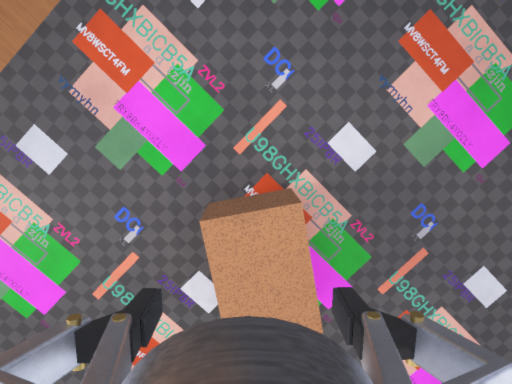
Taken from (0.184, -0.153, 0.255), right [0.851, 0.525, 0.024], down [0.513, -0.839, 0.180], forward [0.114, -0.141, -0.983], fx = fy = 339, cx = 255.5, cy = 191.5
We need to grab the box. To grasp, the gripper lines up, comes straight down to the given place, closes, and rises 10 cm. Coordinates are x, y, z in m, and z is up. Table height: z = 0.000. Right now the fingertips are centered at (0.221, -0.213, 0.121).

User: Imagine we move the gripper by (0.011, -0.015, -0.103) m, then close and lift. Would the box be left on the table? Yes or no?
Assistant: Yes

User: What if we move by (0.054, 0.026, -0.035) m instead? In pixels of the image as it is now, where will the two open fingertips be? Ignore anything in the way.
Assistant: (291, 277) and (425, 276)
